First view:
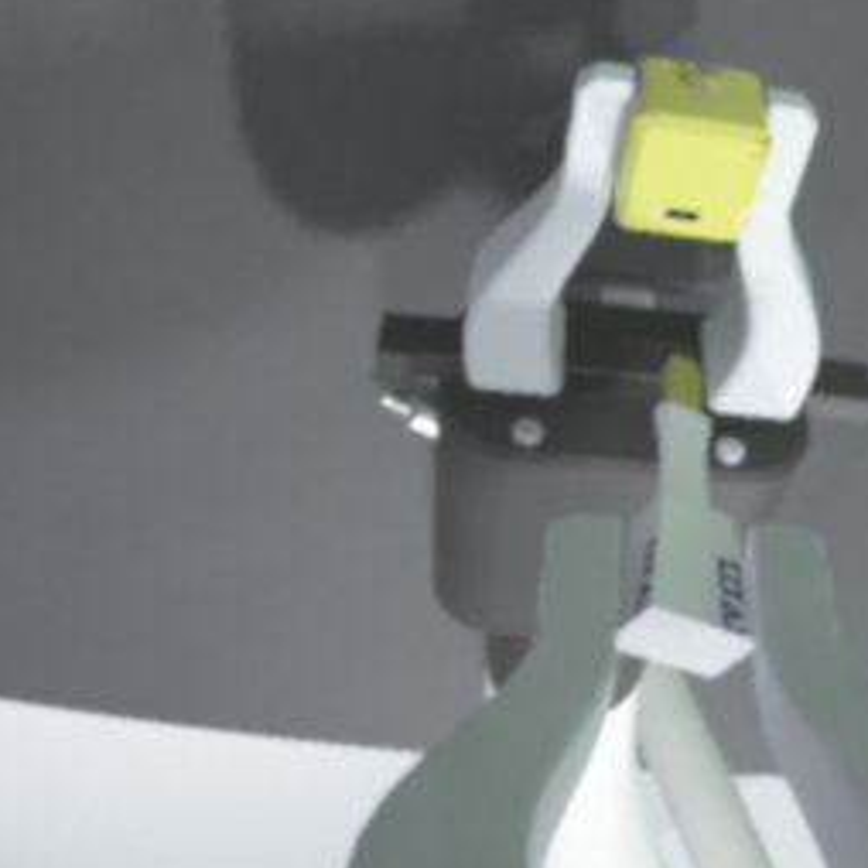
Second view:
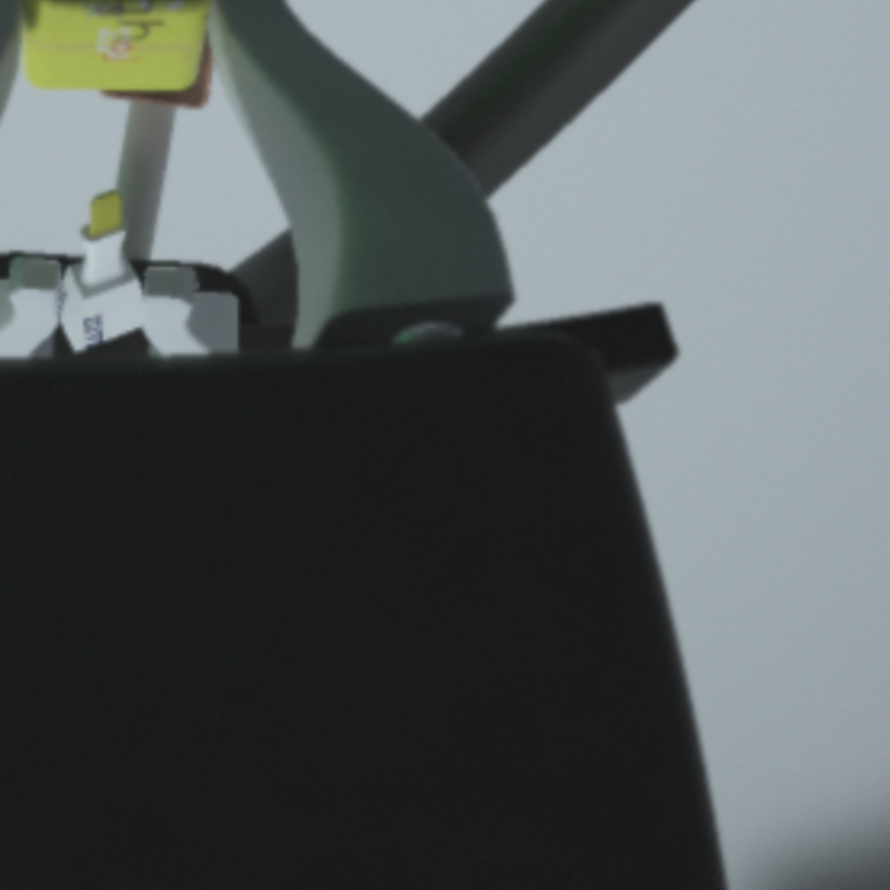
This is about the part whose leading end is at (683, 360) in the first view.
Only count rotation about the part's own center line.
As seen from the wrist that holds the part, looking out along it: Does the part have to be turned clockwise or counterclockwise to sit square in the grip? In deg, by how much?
Counterclockwise, 27.2°
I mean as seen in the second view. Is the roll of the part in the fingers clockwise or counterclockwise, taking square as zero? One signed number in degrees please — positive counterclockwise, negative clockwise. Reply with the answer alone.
27.2
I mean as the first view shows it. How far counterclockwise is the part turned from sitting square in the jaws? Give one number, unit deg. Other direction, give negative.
-27.2
